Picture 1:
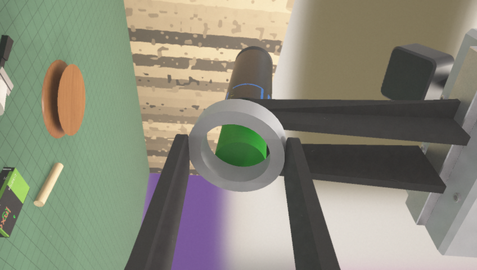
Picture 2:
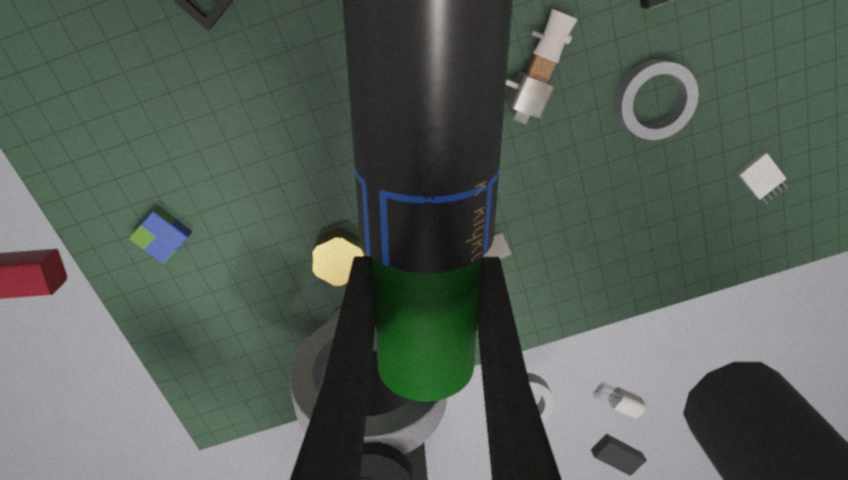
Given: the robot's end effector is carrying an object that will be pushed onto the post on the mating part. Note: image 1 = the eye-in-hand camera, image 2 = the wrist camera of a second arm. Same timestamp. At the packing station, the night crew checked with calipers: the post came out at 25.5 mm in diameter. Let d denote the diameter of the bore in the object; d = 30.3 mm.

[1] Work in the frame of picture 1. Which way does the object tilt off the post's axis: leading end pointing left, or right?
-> right
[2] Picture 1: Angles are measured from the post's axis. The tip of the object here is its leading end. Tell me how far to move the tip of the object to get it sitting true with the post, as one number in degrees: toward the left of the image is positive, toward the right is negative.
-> 5°
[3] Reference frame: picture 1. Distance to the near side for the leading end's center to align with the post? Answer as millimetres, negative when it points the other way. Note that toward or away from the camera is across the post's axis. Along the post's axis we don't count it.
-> -15.1
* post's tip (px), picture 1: (239, 164)
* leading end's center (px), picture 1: (239, 140)
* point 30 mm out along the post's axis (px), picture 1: (232, 209)
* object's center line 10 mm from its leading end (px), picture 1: (235, 153)
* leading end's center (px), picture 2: (369, 367)
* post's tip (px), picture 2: (426, 363)
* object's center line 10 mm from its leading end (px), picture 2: (371, 390)
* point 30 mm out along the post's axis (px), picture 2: (425, 436)
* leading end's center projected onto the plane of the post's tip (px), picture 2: (369, 362)
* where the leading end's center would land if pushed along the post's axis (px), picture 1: (239, 137)
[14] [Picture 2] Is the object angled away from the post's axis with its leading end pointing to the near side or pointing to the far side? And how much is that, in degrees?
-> near side, 5 deg
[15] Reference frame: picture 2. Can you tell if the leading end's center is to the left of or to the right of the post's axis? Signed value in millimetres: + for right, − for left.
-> -15.1
